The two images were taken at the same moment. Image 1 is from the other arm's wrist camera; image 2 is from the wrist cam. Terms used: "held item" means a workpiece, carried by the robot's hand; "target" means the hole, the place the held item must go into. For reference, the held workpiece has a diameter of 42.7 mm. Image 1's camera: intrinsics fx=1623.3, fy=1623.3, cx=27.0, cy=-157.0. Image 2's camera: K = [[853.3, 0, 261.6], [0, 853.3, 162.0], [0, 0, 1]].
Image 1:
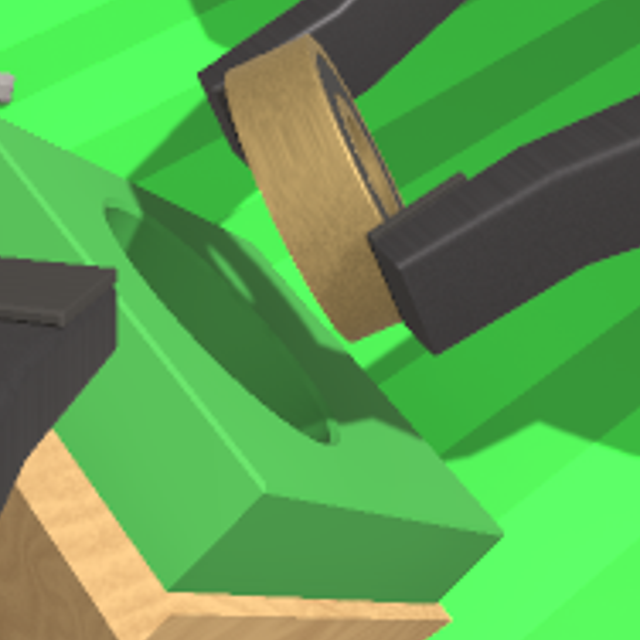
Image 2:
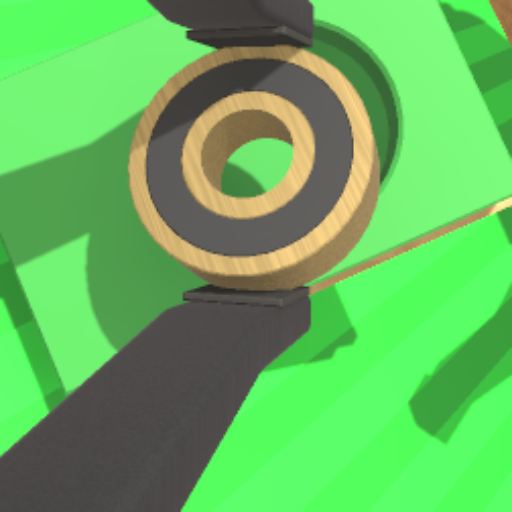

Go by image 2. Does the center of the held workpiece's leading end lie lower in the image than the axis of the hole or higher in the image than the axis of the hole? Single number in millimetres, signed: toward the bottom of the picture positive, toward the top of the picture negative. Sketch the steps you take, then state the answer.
Leading end at x=263, y=179, hole at x=292, y=125
Gap along the axis ≈ 16.8 mm
Pushed straight in, it lands at x=262, y=184
Its miss has a component of 59.5 px toward the bottom of the picture
Scale that way ≈ 4.89 px/mm
Offset = 59.5 / 4.89 = 12.2 mm
Final answer: 12.2

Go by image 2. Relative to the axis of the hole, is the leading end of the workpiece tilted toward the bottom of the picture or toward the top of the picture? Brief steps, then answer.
Leading end at x=263, y=179
10 mm back along its center line: x=251, y=159
If it were straight, that would be at x=264, y=175
The difference has a component of 15.9 px toward the top of the picture
At about 5.79 px/mm, that's 15.9 / 5.79 = 2.7 mm
Its rear end leans asin(2.7 / 10) = 16° that way, so its leading end points toward the bottom of the picture
Final answer: down

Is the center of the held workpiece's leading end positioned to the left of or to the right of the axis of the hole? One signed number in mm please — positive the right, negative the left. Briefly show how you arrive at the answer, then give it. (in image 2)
Leading end at x=263, y=179, hole at x=292, y=125
Gap along the axis ≈ 16.8 mm
Pushed straight in, it lands at x=262, y=184
Its miss has a component of 30.3 px to the left
Scale that way ≈ 4.91 px/mm
Offset = 30.3 / 4.91 = 6.2 mm
Final answer: -6.2

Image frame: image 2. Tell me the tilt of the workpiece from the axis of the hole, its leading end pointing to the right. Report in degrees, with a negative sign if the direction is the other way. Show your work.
Leading end at x=263, y=179
10 mm back along its center line: x=251, y=159
If it were straight, that would be at x=264, y=175
The difference has a component of 13.2 px to the left
At about 5.81 px/mm, that's 13.2 / 5.81 = 2.3 mm
Its rear end leans asin(2.3 / 10) = 13° that way, so its leading end points to the right
Final answer: 13
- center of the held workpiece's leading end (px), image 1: x=291, y=202
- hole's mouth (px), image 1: x=220, y=316
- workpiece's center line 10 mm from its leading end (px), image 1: x=352, y=175
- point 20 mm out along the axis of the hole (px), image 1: x=319, y=214
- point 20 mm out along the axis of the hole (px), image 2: x=297, y=110
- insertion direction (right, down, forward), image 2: [-0.01, 0.09, 1.00]
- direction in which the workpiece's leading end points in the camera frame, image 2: [0.22, 0.36, 0.91]
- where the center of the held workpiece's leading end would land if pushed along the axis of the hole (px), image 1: x=212, y=283

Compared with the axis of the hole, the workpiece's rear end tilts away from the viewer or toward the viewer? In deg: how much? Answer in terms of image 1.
toward, 2 deg
